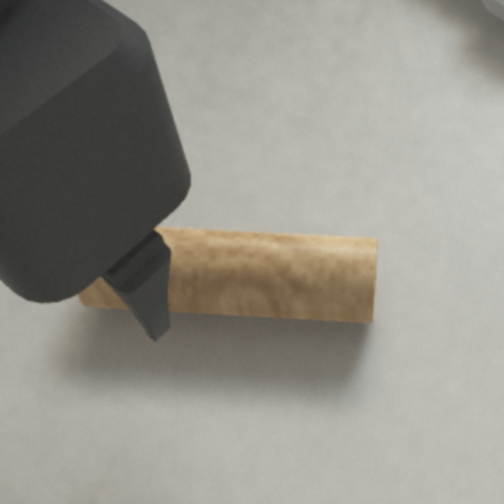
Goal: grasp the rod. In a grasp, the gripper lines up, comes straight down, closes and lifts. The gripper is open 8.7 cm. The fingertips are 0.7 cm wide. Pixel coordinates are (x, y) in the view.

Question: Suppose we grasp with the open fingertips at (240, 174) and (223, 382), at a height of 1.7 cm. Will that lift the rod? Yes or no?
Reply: Yes
